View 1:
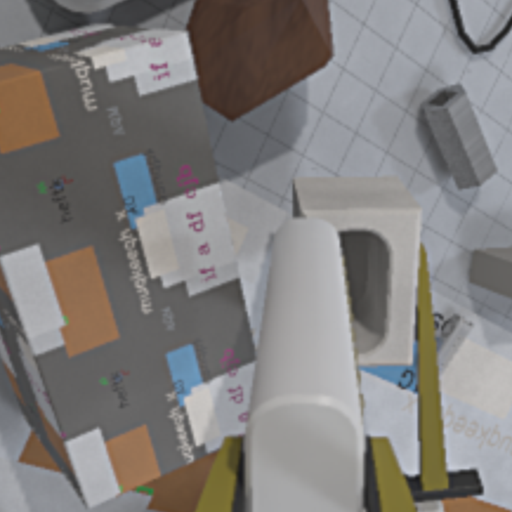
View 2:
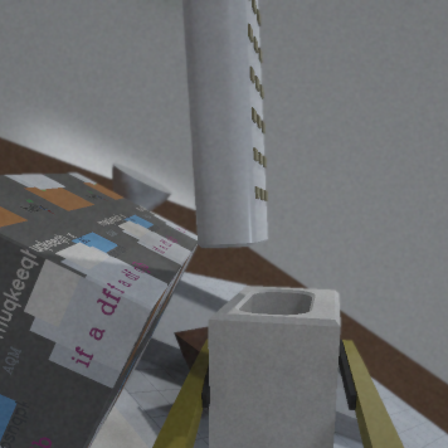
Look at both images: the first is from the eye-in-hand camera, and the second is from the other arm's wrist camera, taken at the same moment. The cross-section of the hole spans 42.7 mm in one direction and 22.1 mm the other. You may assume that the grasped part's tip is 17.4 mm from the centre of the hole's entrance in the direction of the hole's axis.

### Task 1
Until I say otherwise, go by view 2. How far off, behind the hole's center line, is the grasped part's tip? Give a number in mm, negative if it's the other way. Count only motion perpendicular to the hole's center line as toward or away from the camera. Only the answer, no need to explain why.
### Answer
+13

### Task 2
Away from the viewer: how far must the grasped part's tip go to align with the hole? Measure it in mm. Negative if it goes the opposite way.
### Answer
-13

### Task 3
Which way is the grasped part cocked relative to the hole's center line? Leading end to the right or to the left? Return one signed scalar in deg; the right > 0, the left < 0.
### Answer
+3.7

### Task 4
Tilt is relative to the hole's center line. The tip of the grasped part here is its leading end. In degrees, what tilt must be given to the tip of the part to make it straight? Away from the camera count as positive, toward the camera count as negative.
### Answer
+1.9°

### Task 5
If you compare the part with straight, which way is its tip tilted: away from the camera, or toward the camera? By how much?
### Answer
Toward the camera, 1.9 degrees

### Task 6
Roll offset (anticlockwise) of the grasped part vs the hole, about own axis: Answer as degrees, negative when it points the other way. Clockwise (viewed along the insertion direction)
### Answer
+0.1

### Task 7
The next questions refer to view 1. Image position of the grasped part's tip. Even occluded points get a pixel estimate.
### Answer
[306, 283]

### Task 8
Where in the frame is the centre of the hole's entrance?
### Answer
[354, 295]

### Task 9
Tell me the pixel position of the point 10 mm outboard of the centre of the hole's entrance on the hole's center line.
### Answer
[357, 305]

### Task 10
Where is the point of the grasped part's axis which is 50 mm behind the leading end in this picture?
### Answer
[305, 341]

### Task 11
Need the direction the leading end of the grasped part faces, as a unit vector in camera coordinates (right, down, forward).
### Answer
[0.03, -0.40, 0.91]

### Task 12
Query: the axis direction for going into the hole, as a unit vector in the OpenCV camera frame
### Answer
[-0.04, -0.43, 0.90]

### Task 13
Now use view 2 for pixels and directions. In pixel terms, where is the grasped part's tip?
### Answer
[235, 244]

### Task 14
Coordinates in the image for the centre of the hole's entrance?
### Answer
[278, 300]

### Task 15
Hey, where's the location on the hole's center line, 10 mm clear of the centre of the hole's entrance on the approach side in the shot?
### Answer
[279, 270]

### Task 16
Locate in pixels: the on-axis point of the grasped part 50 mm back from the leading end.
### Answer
[227, 95]

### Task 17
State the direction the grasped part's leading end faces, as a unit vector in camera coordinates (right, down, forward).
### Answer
[0.04, 0.98, 0.18]

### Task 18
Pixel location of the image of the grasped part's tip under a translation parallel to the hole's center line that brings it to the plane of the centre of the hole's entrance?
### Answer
[235, 292]

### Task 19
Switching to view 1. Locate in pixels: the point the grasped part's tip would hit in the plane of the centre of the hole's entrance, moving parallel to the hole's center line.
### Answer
[302, 266]

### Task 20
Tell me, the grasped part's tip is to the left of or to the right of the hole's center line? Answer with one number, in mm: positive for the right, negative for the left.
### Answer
-13

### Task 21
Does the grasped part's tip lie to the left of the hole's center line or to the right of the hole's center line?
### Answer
left

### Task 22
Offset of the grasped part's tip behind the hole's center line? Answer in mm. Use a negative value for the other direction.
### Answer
-14
